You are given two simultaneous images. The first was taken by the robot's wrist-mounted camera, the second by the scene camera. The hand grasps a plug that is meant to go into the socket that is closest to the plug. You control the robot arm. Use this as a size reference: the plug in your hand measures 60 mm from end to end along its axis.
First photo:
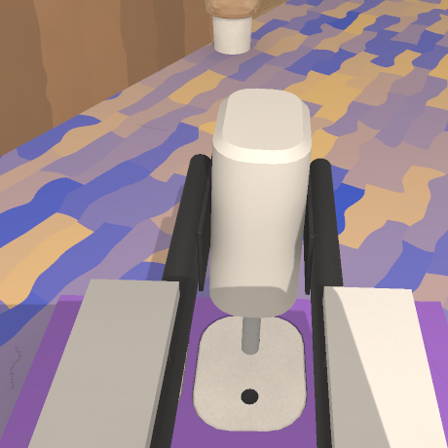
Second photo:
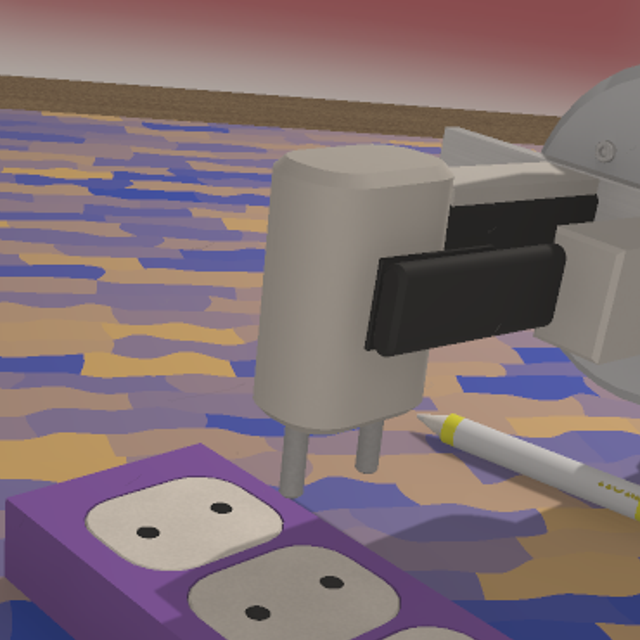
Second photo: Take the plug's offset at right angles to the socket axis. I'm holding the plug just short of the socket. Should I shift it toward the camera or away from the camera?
I should shift it toward the camera.
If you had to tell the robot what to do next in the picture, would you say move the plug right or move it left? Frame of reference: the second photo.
I'd say move it left.
